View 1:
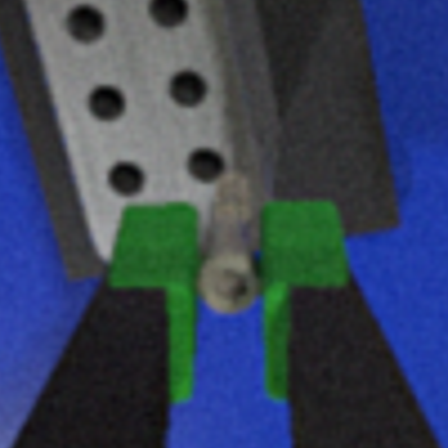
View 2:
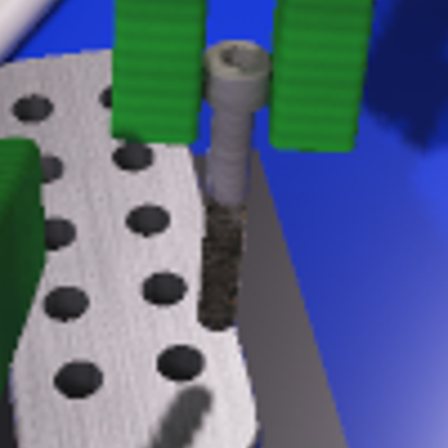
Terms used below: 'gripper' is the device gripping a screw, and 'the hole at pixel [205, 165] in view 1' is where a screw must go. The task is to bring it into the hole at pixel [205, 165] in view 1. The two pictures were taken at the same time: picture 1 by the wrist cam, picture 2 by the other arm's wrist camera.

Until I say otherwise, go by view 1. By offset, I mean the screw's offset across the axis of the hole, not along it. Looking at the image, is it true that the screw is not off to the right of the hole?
No

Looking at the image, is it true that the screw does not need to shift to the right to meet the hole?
Yes

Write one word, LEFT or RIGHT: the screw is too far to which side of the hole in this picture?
RIGHT

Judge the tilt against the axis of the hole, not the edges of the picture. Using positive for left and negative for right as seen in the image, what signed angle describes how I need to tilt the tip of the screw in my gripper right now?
-3°

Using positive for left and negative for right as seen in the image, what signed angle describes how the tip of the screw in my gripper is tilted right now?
3°

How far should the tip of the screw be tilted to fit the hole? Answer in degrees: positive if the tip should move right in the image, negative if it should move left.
+3°

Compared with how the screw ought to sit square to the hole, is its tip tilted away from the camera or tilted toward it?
Away from the camera

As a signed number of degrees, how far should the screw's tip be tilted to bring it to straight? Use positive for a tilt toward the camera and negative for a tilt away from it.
+6°
